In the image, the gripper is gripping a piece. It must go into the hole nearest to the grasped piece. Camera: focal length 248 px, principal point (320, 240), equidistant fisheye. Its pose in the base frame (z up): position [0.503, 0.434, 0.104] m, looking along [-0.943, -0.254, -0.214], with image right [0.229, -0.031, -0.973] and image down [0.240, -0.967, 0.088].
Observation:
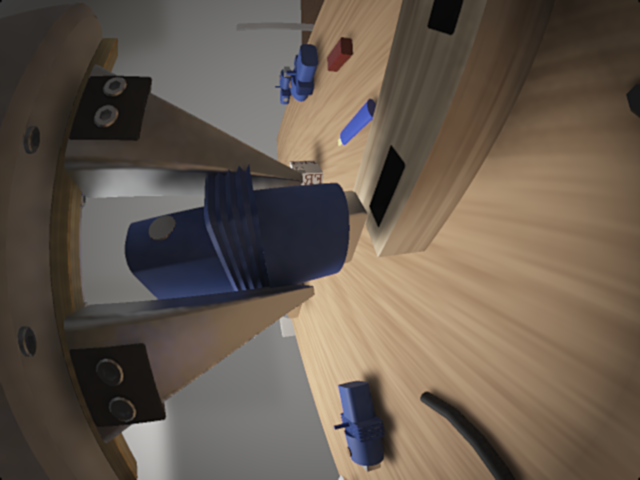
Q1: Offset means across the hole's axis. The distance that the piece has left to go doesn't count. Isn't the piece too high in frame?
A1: No
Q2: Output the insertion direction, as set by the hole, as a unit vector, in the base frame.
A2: [0.00, 0.00, -1.00]
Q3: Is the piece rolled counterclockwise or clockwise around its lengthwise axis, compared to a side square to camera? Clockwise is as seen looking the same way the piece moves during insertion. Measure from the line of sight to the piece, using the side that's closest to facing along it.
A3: Counterclockwise
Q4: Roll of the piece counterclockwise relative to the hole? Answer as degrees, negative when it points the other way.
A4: -0.5
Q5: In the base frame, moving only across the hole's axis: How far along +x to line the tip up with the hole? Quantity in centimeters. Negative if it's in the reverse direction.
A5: +0.48
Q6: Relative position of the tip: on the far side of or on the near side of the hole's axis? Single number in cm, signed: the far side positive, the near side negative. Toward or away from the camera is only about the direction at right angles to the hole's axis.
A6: +0.66
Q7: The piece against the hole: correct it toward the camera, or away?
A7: toward the camera
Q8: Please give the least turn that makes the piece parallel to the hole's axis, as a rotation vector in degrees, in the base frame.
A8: [-5, -3, 0]
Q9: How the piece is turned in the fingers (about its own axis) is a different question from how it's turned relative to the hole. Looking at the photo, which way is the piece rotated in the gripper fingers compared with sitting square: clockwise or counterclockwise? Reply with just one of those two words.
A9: counterclockwise
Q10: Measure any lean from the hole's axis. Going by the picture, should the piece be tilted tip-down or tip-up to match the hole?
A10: tip-down
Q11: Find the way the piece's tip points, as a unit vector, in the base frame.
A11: [-0.06, 0.09, -0.99]
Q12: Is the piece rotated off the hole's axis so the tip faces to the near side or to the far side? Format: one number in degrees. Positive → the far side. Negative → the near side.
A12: +2.7
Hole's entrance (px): (384, 188)
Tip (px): (353, 229)
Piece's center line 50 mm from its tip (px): (193, 259)
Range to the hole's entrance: 7.7 cm
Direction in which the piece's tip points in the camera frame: [0.95, -0.19, 0.25]
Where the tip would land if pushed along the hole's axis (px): (377, 227)
